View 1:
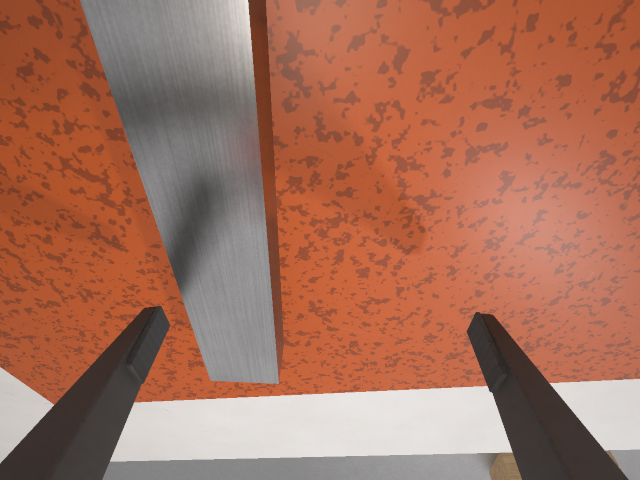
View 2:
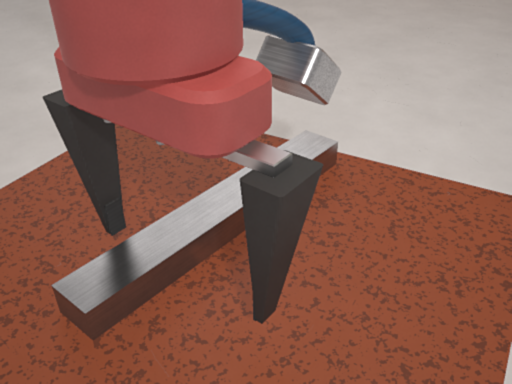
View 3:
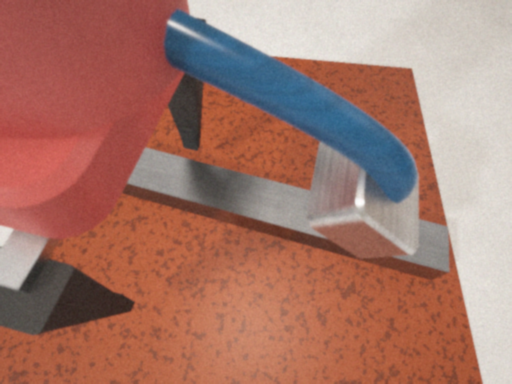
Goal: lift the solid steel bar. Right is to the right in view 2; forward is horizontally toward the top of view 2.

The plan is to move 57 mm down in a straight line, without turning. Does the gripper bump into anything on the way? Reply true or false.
true
